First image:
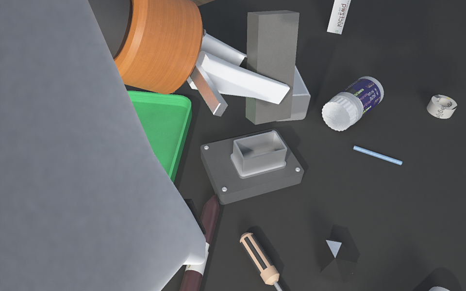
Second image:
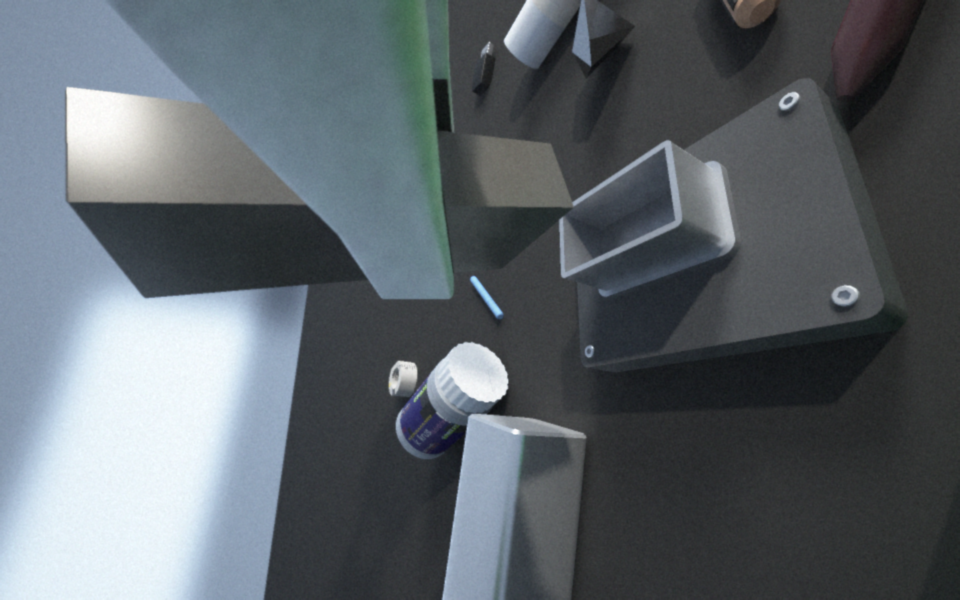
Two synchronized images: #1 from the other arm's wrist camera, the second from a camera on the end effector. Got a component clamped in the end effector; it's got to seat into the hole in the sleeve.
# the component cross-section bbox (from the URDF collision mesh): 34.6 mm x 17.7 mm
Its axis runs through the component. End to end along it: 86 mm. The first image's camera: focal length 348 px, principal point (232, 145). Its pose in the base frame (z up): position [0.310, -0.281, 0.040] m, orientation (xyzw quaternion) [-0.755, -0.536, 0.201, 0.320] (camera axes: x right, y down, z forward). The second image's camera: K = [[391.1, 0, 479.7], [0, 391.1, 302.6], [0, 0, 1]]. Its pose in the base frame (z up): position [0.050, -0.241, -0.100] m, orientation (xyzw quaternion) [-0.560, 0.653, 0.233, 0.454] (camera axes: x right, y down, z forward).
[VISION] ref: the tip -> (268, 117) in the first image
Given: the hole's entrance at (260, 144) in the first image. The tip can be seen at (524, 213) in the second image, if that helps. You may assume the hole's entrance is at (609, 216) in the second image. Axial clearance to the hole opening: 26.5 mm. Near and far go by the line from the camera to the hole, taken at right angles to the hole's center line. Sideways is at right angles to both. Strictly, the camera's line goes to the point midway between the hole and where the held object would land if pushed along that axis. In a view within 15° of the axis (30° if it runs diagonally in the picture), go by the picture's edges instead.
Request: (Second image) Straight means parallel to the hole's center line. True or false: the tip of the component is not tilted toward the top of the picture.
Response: False
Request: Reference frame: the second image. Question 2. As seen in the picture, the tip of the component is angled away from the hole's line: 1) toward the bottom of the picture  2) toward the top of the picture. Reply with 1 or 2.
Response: 2
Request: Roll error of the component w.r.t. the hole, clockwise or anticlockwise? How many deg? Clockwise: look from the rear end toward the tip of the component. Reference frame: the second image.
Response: 4° anticlockwise
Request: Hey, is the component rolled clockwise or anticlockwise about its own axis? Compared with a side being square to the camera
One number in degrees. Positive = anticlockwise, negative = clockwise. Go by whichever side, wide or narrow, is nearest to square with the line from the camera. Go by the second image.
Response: +31
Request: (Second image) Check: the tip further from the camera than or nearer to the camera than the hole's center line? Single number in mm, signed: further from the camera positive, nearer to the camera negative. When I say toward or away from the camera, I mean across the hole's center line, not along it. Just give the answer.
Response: +1.8
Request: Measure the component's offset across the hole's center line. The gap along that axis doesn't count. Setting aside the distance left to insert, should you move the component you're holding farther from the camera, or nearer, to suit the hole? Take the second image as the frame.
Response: Nearer
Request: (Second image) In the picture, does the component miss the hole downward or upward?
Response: It misses downward in the picture.
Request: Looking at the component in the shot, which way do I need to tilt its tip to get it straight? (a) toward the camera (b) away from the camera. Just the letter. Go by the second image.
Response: a
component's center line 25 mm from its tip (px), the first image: (269, 90)
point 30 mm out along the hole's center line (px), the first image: (263, 120)
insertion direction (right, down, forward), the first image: [-0.04, 0.70, 0.71]
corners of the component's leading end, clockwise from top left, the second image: (551, 143), (575, 207), (503, 268), (487, 217)
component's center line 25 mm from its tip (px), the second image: (442, 213)
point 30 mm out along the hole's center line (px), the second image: (529, 180)
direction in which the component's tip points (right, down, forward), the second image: [0.86, -0.11, 0.50]
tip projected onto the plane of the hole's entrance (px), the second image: (593, 240)
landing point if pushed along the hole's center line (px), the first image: (264, 139)
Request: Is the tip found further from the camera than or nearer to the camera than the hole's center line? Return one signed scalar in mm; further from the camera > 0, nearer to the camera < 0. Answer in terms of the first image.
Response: +7.7
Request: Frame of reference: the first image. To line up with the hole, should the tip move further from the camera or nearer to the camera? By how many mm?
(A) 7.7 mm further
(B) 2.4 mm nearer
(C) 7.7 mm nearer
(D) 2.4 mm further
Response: C
